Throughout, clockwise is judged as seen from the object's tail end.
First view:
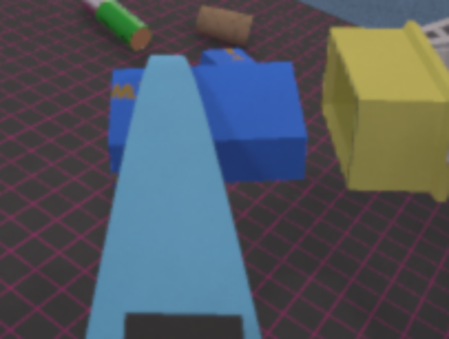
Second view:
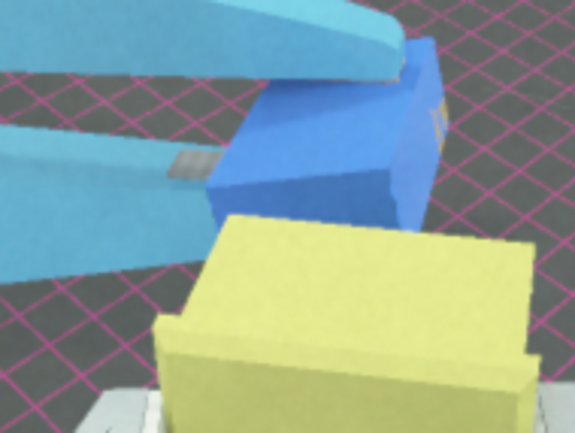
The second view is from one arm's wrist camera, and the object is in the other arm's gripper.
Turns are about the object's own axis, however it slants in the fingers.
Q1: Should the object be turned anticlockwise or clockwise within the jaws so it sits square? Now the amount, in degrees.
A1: 11° anticlockwise

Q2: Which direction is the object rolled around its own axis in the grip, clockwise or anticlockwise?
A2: clockwise
